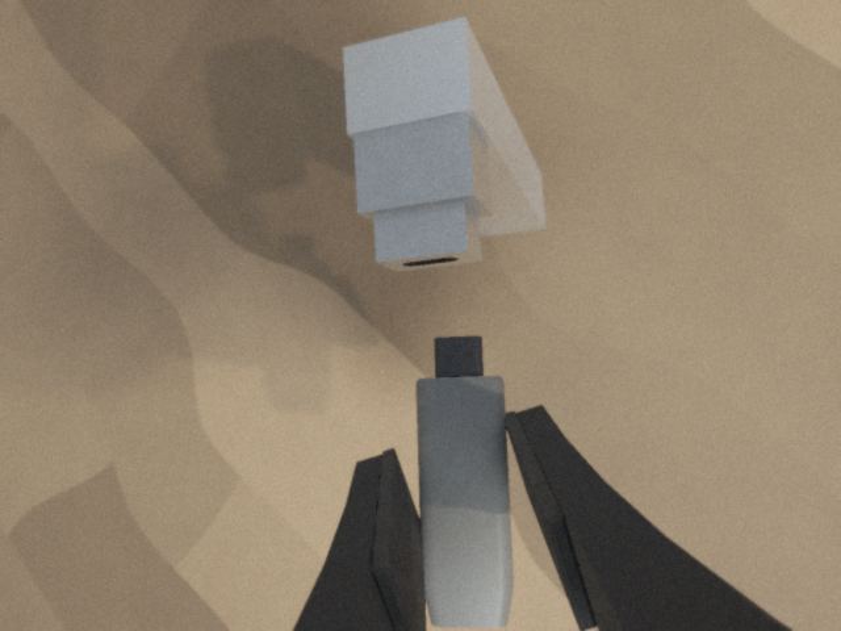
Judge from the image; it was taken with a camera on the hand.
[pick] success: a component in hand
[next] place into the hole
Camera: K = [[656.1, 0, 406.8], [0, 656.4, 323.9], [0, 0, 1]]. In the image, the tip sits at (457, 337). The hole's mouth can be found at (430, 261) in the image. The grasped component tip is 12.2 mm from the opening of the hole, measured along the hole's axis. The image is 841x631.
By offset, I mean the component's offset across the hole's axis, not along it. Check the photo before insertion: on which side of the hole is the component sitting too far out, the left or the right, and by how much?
The right, 4 mm

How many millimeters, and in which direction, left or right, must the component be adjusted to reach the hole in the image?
4 mm, left

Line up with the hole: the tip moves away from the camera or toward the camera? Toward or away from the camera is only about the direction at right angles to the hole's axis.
Toward

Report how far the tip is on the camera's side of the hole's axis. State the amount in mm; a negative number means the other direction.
-6

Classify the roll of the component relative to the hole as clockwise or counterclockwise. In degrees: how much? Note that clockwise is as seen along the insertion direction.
Clockwise, 13°

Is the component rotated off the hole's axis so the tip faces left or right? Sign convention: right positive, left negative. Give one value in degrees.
1

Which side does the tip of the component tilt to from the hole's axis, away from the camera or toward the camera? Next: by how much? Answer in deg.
Away, 1°

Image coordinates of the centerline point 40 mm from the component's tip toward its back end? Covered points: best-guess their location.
(467, 578)

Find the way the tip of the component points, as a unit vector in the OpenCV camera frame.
[-0.03, -0.99, 0.13]

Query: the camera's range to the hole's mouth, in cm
10.9 cm

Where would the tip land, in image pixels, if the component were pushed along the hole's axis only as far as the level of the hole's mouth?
(453, 267)
